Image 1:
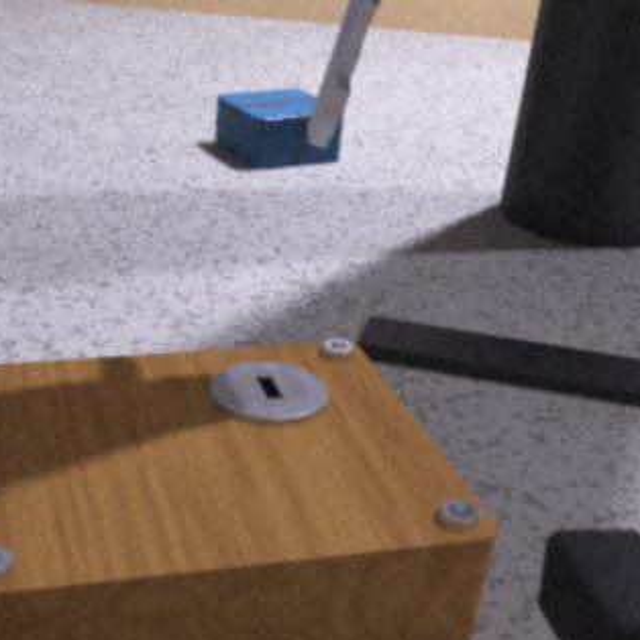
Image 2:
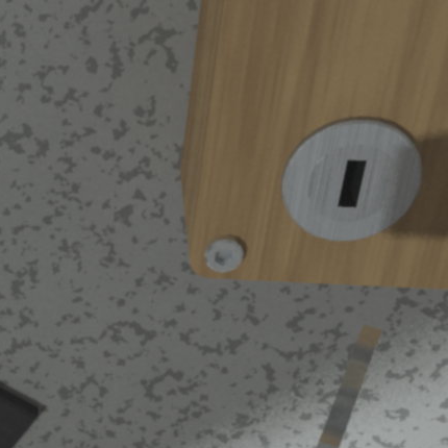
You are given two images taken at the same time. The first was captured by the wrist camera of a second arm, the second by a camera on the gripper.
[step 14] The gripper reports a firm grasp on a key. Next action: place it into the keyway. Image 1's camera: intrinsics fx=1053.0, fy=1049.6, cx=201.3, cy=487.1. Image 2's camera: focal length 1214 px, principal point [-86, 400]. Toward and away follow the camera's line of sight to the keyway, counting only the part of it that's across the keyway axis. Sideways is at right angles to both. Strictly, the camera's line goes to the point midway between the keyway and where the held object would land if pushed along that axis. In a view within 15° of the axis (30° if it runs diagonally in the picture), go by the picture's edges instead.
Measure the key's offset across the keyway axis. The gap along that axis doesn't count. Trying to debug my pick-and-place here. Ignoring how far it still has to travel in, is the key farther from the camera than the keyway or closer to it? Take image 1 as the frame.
Farther

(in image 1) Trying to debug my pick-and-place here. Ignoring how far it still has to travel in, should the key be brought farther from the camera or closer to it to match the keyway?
Closer

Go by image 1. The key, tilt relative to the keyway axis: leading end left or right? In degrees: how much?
14° left

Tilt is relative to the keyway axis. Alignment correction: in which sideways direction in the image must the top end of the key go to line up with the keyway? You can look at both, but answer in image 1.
Left

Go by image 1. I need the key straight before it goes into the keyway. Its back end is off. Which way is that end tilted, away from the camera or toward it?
Away from the camera.

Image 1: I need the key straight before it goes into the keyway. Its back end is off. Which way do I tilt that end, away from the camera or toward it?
Toward the camera.

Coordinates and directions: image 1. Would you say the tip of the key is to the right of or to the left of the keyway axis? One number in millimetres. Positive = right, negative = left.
4

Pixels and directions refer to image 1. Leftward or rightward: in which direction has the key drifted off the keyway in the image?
Rightward
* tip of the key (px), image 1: [316, 144]
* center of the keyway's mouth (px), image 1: [269, 387]
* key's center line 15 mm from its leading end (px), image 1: [349, 50]
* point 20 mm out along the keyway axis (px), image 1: [278, 285]
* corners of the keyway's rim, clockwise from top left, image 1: [255, 377], [270, 376], [283, 398], [267, 399]
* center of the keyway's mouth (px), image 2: [351, 183]
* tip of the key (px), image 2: [371, 332]
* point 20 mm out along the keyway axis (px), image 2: [373, 245]
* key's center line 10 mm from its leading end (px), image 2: [350, 387]
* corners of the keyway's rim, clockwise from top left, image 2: [347, 159], [366, 160], [356, 207], [337, 206]
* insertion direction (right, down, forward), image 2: [0.12, -0.60, 0.79]
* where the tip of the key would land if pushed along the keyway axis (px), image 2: [324, 182]
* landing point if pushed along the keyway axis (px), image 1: [292, 386]
